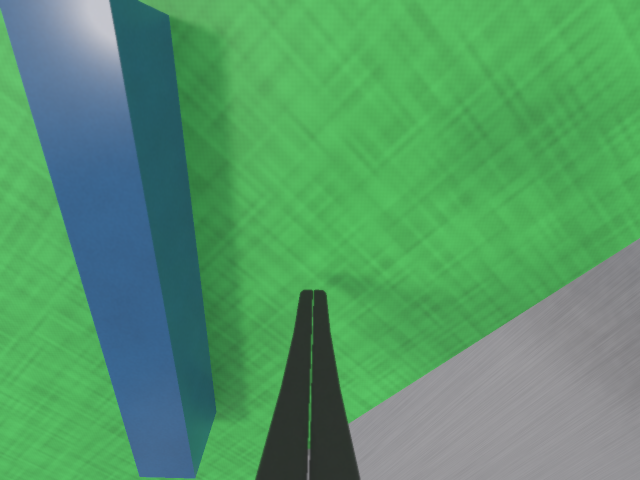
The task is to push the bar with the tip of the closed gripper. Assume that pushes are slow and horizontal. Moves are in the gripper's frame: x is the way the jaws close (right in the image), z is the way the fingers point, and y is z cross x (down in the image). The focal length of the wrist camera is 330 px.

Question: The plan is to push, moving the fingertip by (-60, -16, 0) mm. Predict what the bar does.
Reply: It slides, and turns counterclockwise by about 20° (seen from above).

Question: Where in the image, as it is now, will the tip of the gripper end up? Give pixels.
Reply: (96, 239)

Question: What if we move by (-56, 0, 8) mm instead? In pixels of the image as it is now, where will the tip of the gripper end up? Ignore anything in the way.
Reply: (139, 276)

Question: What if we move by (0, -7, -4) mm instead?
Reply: (315, 281)

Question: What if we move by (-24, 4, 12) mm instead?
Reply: (242, 282)
